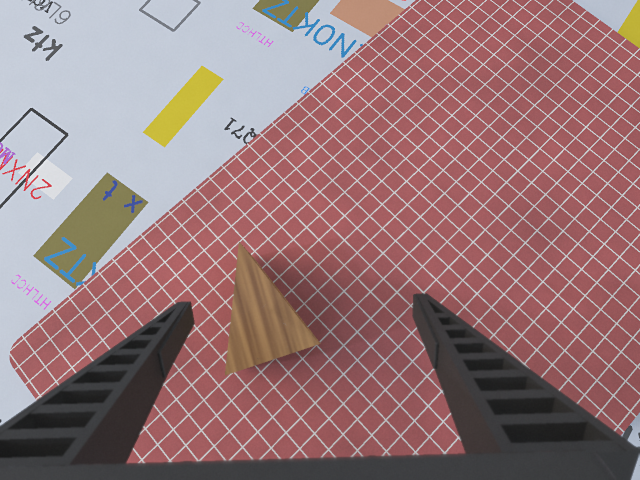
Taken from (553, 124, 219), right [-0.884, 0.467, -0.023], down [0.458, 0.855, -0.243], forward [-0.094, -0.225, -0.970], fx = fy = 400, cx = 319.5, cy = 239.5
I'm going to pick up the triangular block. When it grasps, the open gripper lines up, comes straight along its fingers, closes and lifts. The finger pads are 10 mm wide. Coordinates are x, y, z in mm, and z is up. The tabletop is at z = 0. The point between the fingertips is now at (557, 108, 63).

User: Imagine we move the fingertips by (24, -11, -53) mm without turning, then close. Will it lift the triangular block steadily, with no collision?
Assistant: Yes.
